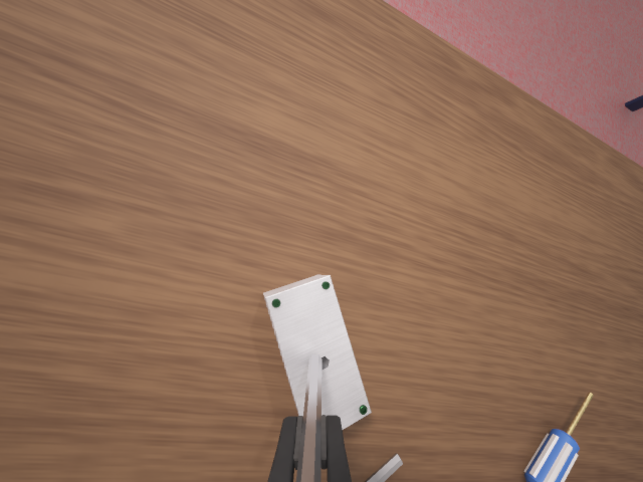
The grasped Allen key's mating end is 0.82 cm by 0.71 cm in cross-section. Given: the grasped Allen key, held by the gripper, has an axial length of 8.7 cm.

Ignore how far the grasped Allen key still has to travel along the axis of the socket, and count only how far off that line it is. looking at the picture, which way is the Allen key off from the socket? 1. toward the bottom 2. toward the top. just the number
2

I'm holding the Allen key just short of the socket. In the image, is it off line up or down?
up

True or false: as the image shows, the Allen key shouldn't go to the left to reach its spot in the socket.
True

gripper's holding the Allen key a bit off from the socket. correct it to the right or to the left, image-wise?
to the right

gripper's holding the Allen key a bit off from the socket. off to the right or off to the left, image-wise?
to the left

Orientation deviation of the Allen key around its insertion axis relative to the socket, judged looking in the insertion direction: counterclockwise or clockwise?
clockwise

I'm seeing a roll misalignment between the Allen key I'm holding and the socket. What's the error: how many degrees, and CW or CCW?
14.7° CW

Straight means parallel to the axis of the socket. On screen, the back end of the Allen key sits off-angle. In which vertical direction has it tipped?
Down

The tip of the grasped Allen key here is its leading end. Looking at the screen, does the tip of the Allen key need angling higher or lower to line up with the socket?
Lower

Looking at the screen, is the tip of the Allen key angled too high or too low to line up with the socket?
Too high

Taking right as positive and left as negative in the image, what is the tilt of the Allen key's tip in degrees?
16.7°
